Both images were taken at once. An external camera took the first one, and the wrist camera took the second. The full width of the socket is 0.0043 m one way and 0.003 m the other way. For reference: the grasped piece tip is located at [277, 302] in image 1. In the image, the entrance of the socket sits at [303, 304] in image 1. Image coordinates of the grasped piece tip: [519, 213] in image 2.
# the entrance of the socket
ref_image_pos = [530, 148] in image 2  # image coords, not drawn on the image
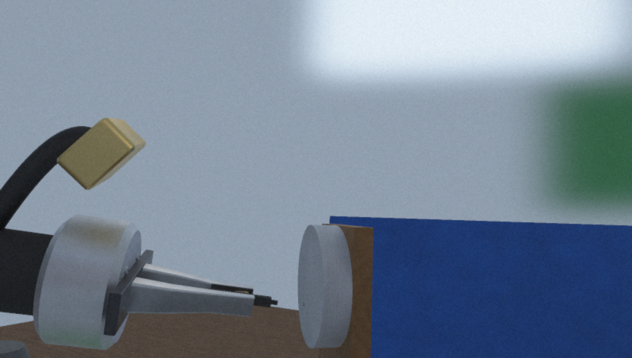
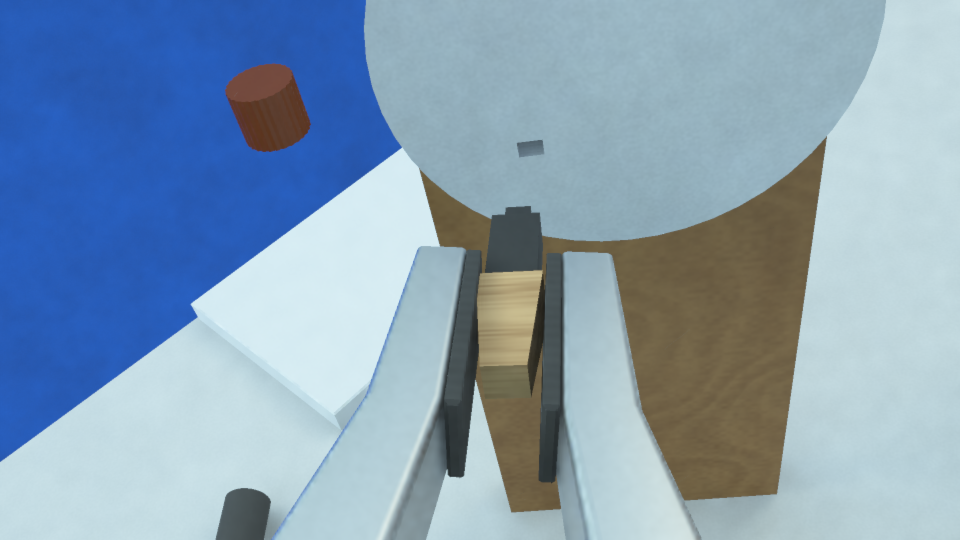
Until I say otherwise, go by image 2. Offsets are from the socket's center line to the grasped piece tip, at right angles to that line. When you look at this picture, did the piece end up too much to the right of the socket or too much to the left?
left
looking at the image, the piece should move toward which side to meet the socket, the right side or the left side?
the right side
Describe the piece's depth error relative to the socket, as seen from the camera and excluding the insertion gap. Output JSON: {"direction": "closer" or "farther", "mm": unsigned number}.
{"direction": "closer", "mm": 1.0}
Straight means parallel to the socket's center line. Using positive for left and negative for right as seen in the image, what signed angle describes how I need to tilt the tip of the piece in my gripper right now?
3°
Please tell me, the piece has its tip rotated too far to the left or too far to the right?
Too far to the right.
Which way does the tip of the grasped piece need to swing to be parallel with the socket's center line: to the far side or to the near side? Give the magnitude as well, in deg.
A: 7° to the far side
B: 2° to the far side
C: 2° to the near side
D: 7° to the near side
D
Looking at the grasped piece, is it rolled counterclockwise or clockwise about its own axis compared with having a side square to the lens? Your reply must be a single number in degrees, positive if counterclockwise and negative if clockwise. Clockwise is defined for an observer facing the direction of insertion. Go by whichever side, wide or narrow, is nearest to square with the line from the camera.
9
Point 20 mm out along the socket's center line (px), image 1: [274, 305]
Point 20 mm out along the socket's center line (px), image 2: [533, 228]
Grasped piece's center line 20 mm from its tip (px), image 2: [512, 296]
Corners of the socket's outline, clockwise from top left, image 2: [516, 142], [542, 139], [544, 154], [519, 157]
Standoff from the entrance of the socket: 0.0175 m
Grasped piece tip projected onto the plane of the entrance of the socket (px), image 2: [517, 144]
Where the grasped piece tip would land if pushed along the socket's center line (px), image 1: [303, 302]
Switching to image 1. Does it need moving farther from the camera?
No.
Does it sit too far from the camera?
Yes.
